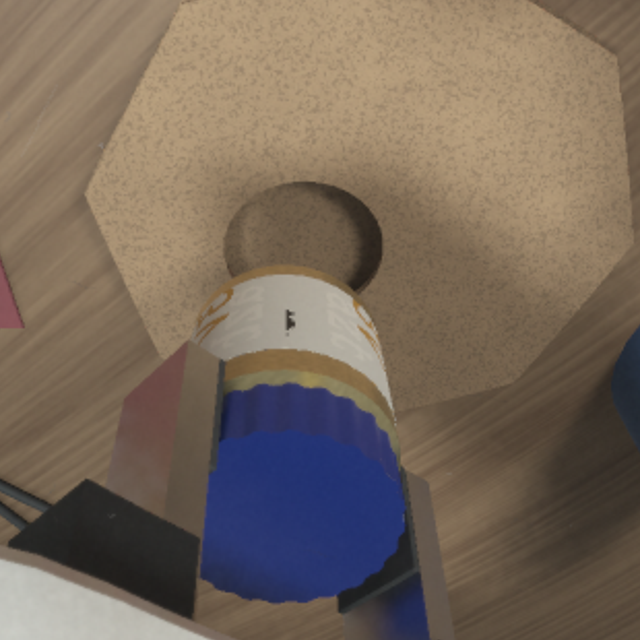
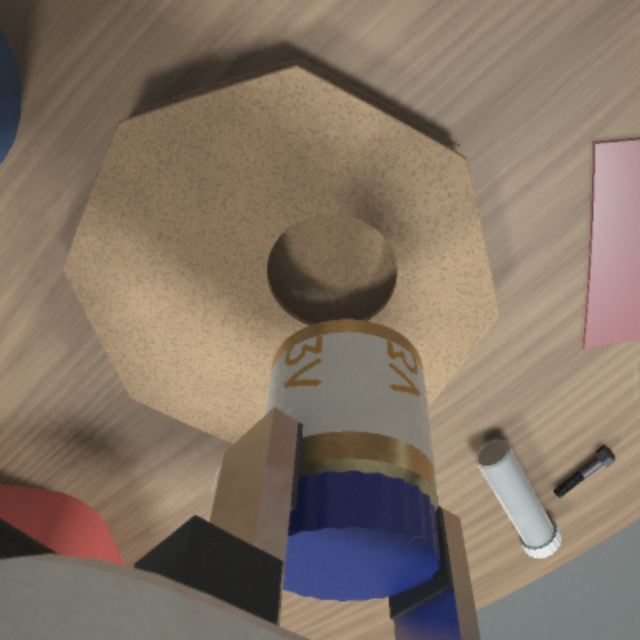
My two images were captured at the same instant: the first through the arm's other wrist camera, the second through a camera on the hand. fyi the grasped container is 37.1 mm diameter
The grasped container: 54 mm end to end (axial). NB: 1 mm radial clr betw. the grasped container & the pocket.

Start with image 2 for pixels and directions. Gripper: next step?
Swing the grasped container's tail end 10.6 deg to the near side, pivoting on its leading end. Shift the grasped container 4.7 mm left and 4.4 mm to the near side. Then slide it straight in.
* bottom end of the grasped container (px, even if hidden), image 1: (285, 344)
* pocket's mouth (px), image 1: (303, 251)
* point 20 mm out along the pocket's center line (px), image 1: (305, 300)
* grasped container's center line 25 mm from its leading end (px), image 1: (284, 414)
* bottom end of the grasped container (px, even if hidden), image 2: (346, 368)
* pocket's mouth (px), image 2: (332, 274)
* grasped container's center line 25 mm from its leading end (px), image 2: (347, 450)
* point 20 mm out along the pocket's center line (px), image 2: (330, 309)
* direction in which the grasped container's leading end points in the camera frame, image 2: [-0.01, -0.55, 0.83]
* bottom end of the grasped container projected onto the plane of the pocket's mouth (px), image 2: (347, 287)
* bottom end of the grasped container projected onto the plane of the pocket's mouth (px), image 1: (285, 235)
